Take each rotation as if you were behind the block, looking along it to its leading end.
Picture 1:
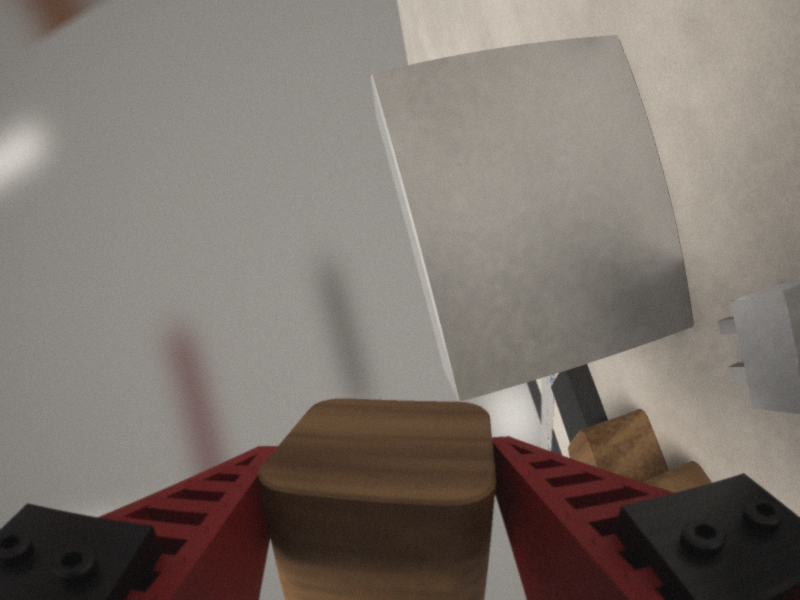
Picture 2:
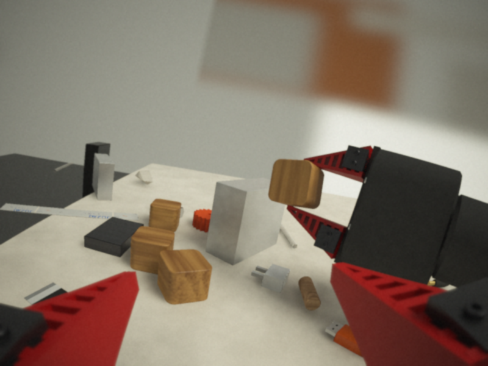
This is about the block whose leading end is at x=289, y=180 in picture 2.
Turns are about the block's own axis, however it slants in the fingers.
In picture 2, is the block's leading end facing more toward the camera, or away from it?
toward
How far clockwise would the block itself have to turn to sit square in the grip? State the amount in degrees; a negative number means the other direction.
-11
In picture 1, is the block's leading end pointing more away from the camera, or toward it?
away
